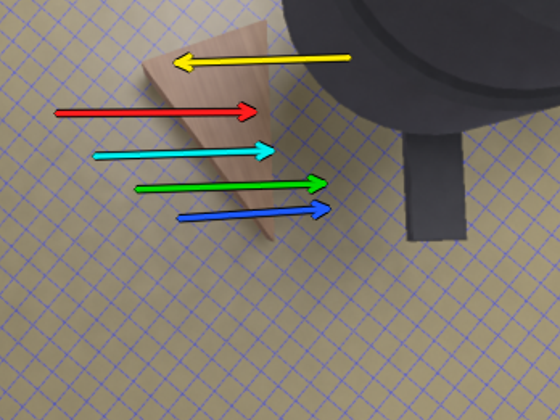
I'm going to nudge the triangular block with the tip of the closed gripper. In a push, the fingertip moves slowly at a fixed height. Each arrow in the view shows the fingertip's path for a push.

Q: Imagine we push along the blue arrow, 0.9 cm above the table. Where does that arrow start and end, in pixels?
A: From (179, 218) to (327, 208)

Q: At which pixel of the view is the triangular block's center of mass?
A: (225, 111)

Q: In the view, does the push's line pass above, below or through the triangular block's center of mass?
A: Below it

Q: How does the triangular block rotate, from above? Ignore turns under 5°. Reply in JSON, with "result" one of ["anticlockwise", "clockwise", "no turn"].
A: {"result": "anticlockwise"}
